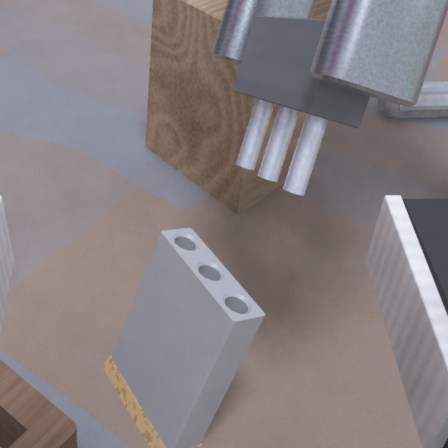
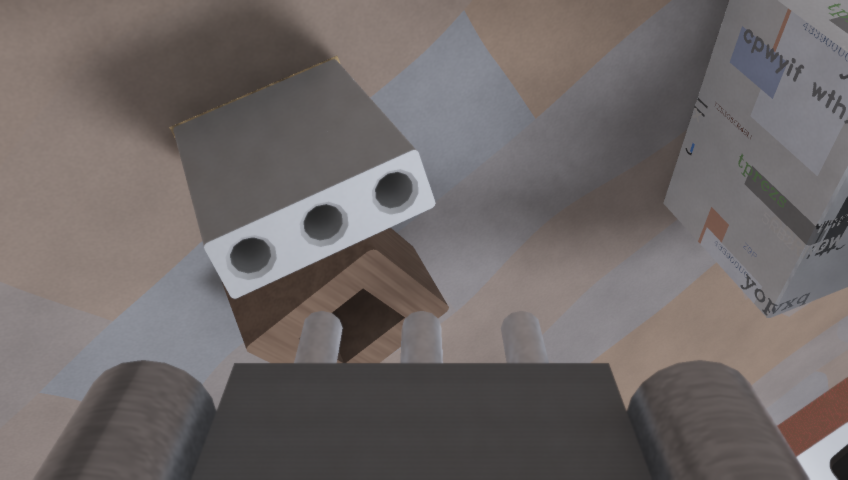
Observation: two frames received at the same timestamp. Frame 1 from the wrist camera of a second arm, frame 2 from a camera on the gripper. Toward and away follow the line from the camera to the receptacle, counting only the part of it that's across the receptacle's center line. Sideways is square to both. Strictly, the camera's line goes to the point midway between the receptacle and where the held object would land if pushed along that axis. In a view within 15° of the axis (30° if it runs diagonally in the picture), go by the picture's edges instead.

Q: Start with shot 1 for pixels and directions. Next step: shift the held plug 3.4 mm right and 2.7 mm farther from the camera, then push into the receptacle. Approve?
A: No. That move goes the wrong way. Tilt the held plug's tail end 6.5 degrees right and 19.3 degrees closer to the camera, pivoting on its leading end. Turn it 18.2 degrees counterclockwise, as seen from its tail end. Move the held plug 3.4 mm left and 2.7 mm farther from the camera. Then slide it straight in.

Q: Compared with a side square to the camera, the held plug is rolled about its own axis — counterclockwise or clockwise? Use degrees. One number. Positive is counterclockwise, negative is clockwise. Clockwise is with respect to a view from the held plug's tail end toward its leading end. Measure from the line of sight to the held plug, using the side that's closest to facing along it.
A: +31.1
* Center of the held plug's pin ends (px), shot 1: [267, 178]
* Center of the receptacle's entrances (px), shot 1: [210, 270]
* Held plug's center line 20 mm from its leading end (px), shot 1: [293, 97]
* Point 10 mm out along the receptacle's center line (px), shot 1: [224, 240]
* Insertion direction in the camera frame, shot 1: [-0.30, 0.85, 0.42]
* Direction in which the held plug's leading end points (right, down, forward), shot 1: [-0.29, 0.95, 0.09]
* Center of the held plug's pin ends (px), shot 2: [421, 327]
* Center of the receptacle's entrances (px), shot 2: [324, 224]
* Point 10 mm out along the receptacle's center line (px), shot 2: [341, 256]
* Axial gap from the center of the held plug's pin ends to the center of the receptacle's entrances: 32.1 mm
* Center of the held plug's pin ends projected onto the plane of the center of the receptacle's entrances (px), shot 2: [350, 212]
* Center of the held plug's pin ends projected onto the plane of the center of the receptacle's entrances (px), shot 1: [220, 282]

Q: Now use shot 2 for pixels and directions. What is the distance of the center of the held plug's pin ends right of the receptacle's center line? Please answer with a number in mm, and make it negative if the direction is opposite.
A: +4.4

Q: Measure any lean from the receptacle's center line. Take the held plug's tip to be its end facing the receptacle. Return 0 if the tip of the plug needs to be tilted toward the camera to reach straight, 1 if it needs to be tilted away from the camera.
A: 0

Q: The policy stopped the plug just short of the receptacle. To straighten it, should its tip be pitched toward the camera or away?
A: Its tip should be pitched toward the camera.
